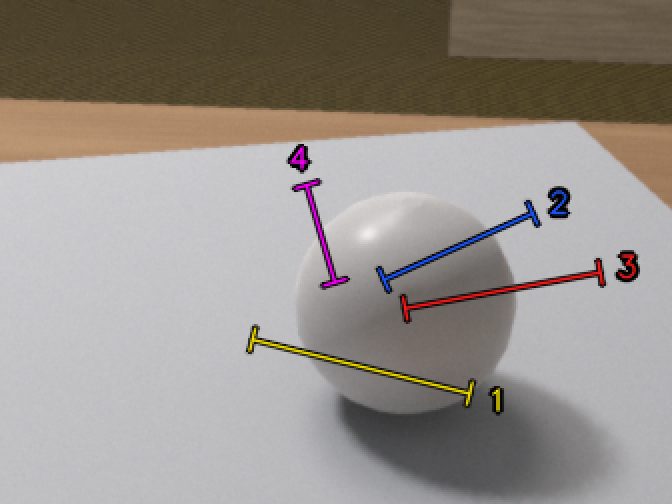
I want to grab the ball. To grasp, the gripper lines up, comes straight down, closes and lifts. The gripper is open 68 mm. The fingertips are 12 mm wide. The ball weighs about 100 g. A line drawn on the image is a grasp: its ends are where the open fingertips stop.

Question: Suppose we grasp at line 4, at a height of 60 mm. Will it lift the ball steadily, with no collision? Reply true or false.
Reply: false
